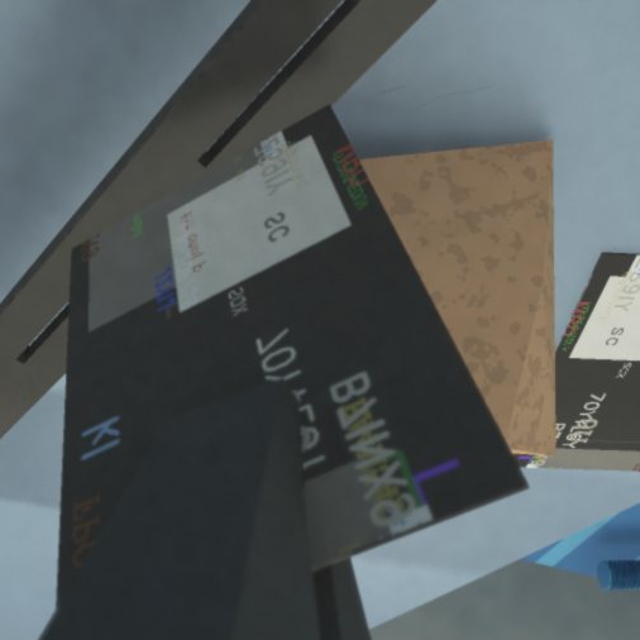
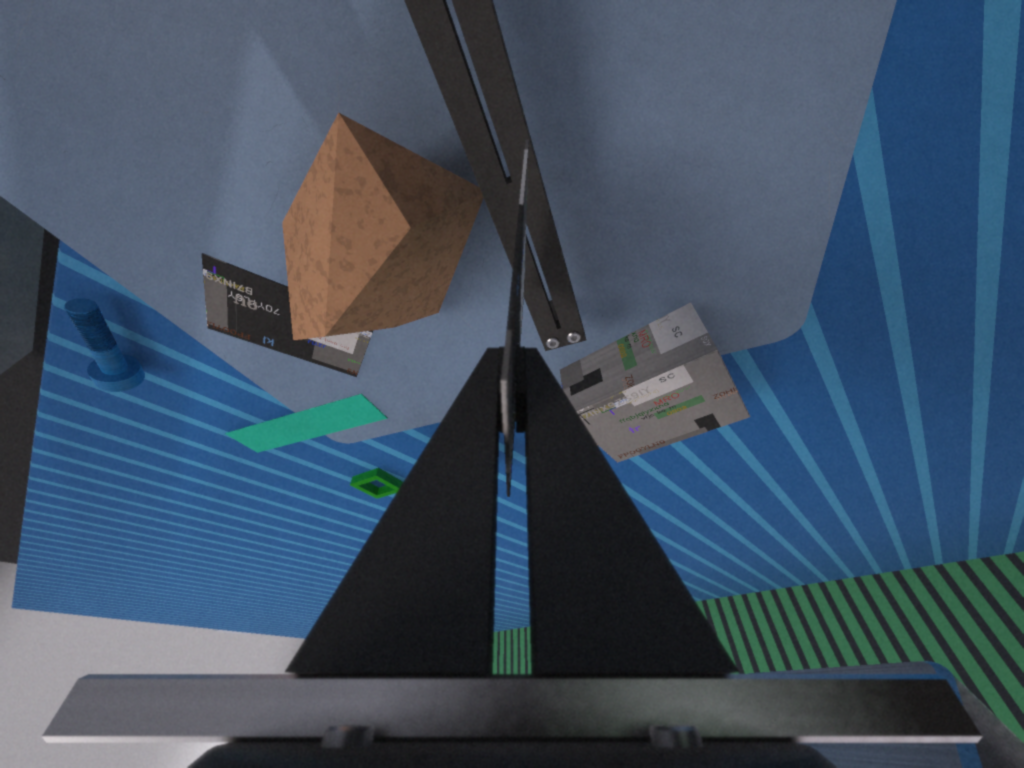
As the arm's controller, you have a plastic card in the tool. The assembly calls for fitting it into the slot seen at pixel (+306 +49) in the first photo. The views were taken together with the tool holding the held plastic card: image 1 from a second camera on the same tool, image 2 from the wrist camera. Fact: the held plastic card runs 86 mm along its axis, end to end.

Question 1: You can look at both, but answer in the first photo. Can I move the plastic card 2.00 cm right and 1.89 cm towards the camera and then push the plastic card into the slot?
Not yet. Tilt the plastic card's tail end 8° left, pivoting on its tip. Turn it 20° counterclockwise, as seen from its tail end. Then make that move, and slide it straight in.
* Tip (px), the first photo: [194, 181]
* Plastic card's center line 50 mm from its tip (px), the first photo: [228, 359]
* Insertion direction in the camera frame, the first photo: [0.00, -0.74, 0.67]
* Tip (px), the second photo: [524, 227]
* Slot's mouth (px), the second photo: [542, 280]
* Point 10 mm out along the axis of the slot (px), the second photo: [544, 293]
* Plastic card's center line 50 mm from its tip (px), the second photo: [516, 331]
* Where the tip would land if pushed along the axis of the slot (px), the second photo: [524, 216]
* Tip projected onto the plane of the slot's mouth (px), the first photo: [196, 159]
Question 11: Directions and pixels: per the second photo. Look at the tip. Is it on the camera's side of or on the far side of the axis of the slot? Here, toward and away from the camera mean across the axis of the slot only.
Camera's side
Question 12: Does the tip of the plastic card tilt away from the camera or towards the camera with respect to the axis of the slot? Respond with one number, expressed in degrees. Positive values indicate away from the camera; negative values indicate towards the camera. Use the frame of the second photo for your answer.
-6
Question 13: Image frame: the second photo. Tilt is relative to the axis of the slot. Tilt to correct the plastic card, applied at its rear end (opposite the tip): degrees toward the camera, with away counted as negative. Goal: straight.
6°
